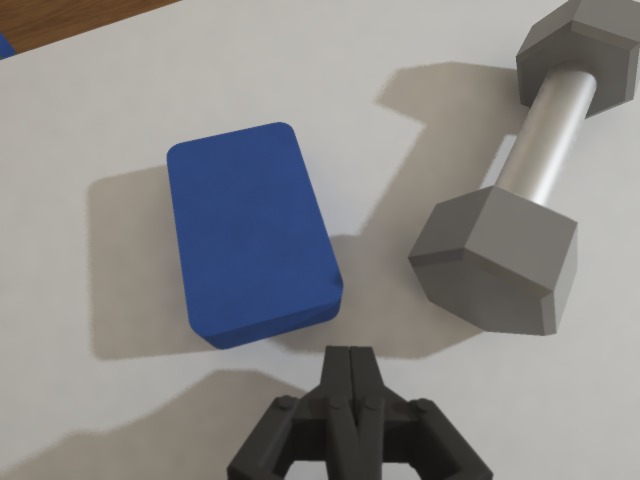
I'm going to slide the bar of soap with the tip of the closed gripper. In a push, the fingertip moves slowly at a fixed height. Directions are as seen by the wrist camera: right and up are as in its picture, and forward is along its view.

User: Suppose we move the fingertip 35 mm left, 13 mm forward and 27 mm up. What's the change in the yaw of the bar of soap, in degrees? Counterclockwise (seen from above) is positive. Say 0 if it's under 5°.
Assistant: -13
